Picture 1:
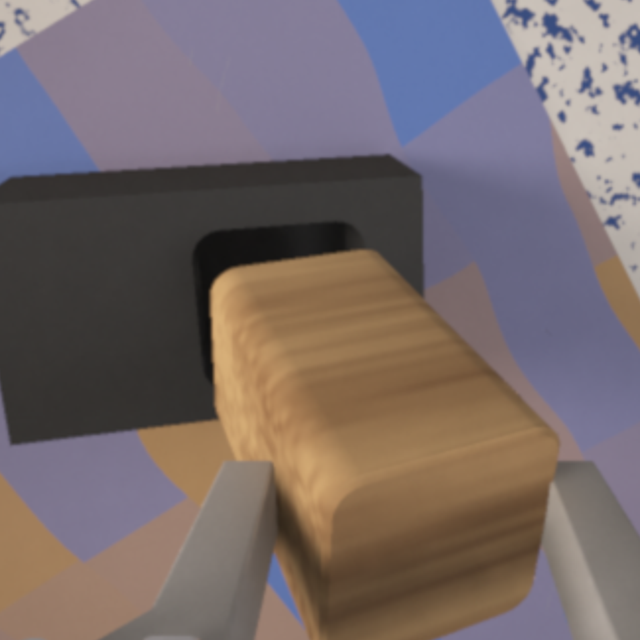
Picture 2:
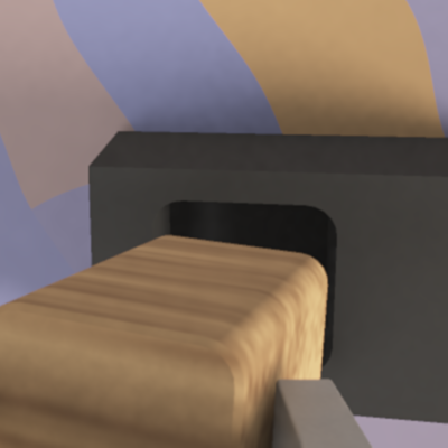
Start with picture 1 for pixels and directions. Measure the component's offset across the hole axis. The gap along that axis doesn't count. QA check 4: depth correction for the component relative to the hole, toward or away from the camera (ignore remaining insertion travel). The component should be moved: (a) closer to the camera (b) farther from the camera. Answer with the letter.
b
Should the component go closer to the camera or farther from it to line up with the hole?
Farther
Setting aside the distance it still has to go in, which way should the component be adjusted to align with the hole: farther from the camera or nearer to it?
Farther
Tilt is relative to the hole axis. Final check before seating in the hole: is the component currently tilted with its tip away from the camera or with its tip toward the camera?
It is tilted with its tip 13° toward the camera.
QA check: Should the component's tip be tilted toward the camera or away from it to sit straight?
The tip should be tilted 13° away from the camera.
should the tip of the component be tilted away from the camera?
yes
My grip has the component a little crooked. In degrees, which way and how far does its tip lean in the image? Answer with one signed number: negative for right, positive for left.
10°
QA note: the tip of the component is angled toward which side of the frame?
Left
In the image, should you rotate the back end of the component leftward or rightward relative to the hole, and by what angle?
Leftward, 10°
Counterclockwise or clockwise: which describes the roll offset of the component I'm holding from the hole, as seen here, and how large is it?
Clockwise, 2°.
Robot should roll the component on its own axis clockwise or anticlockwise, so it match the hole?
anticlockwise
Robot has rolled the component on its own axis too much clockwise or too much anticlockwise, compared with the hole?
clockwise
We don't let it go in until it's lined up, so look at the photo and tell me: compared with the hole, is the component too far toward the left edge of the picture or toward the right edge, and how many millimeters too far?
Toward the right edge, 2.0 mm
